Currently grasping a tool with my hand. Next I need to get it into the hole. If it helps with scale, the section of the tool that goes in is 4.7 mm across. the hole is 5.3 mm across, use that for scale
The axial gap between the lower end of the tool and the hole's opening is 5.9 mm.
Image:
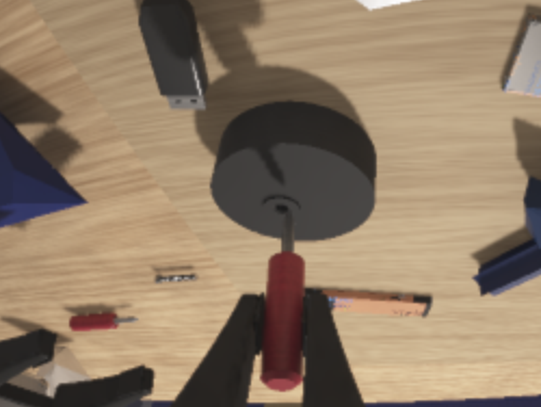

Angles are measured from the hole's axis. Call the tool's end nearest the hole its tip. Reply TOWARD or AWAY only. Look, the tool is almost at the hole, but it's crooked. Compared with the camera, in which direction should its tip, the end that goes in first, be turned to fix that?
TOWARD
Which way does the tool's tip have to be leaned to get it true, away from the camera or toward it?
Toward
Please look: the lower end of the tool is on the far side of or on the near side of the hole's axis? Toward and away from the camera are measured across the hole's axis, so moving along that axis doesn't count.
near side
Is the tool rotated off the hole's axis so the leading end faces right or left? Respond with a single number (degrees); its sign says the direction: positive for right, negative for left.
-2.9
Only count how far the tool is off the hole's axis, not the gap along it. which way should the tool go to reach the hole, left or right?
left
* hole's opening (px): (281, 209)
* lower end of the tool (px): (289, 209)
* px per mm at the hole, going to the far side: 1.4
